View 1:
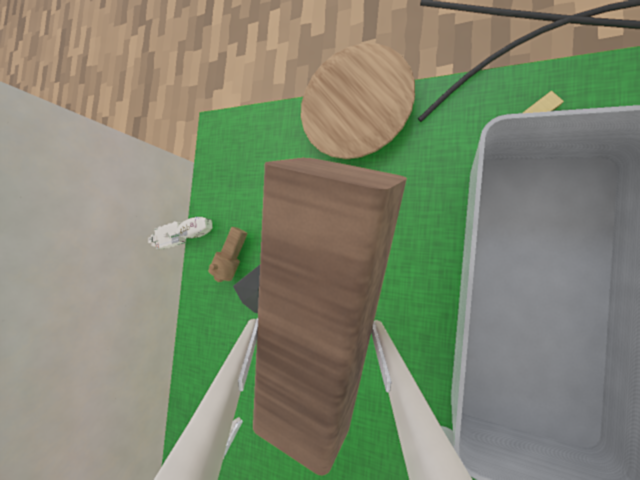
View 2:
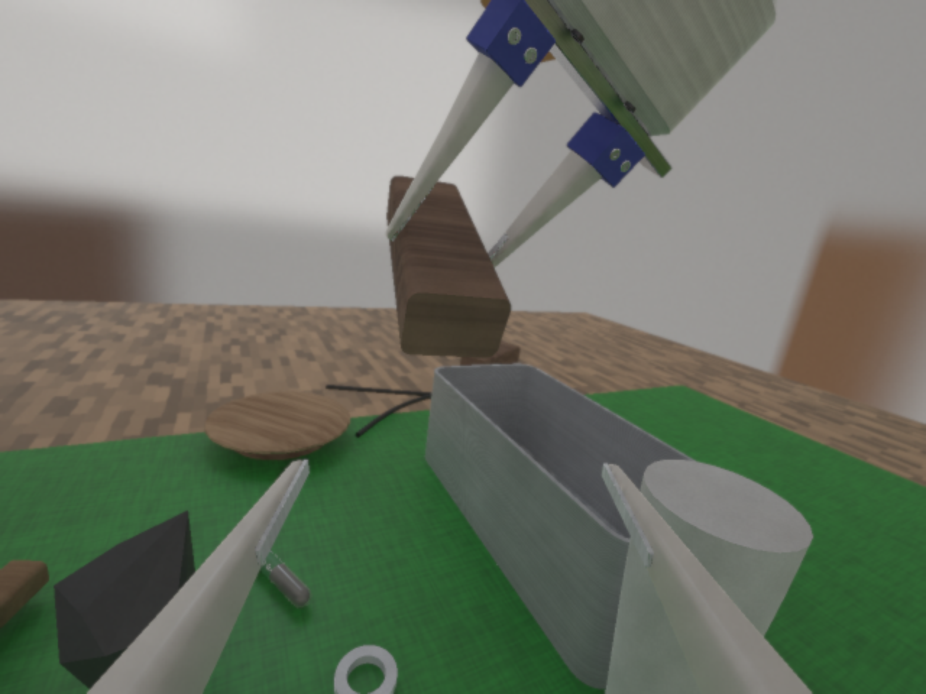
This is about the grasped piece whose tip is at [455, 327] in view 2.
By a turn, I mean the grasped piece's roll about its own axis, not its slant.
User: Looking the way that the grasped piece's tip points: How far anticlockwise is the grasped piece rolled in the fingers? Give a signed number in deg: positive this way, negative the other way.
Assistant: -28.4
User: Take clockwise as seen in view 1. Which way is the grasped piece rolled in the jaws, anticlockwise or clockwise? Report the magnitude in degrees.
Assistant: Clockwise, 28.4 degrees
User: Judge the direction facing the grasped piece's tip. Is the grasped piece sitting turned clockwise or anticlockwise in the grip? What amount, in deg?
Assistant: Anticlockwise, 28.4 degrees
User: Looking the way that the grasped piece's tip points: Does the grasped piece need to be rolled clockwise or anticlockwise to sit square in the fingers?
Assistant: Anticlockwise
